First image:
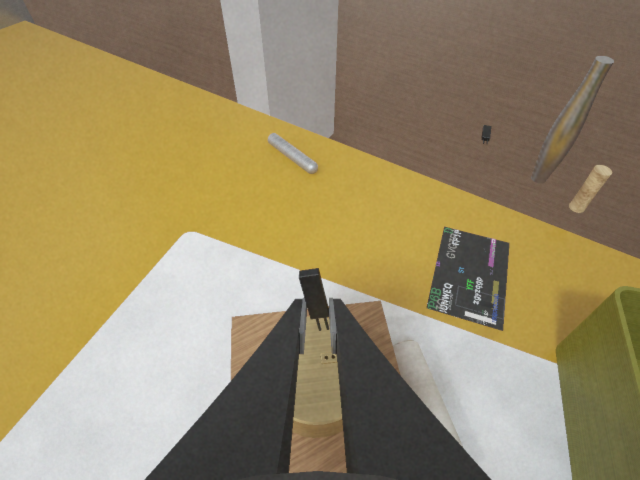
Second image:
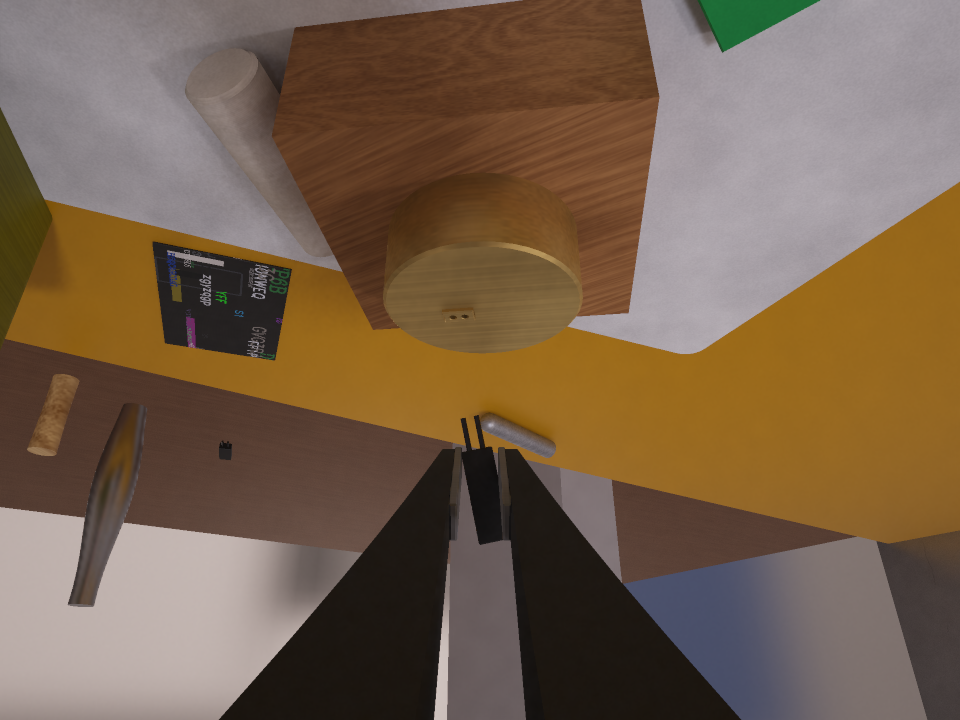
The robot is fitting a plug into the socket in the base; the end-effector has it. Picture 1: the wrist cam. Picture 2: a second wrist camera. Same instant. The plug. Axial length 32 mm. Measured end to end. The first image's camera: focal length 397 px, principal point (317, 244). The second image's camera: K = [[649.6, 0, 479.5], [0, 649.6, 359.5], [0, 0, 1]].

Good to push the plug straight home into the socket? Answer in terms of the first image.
No. Swing the plug's back end 12° right and 17° toward the camera, pivoting on its tip. Roll it 7° counterclockwise, as seen from its back end. Shift the plug 3.3 mm right and 1.3 mm away from the camera. Then guide it straight in.
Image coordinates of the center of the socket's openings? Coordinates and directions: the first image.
(329, 356)
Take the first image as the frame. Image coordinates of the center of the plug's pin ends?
(324, 329)
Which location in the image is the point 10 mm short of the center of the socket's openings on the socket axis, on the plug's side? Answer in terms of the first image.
(330, 348)
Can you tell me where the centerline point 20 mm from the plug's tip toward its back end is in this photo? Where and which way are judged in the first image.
(314, 294)
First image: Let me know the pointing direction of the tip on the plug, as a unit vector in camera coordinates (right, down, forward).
[0.20, 0.82, 0.53]
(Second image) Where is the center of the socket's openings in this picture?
(458, 317)
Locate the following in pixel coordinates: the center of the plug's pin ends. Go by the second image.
(469, 416)
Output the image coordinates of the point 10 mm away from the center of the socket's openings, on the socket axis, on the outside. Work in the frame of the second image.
(458, 348)
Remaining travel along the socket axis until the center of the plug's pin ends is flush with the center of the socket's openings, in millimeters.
31.2 mm
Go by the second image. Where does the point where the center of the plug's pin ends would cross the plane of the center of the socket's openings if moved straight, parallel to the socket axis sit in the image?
(470, 315)
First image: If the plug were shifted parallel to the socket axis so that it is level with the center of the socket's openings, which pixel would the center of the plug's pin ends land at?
(323, 359)
